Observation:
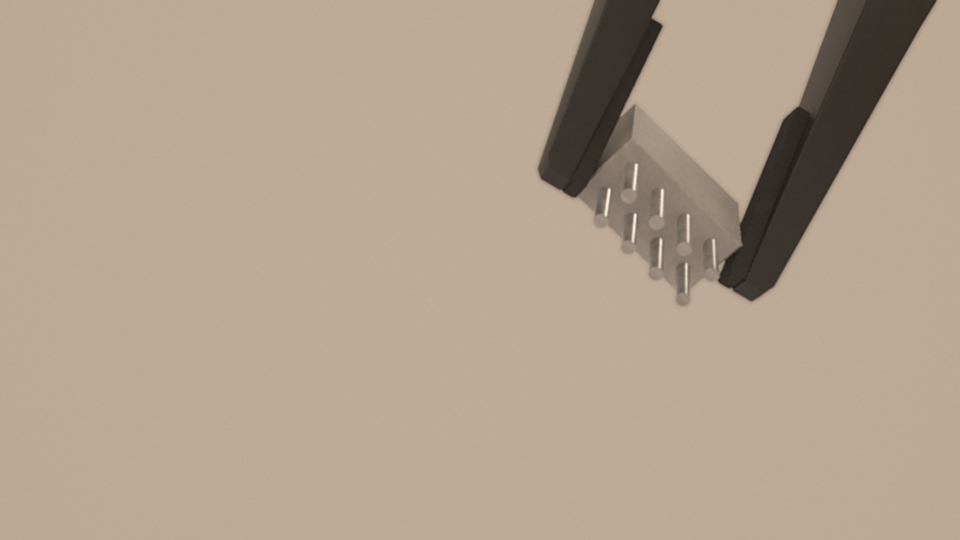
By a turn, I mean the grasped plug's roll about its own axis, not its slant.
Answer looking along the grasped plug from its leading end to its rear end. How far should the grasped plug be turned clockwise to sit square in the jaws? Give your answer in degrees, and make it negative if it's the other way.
-14
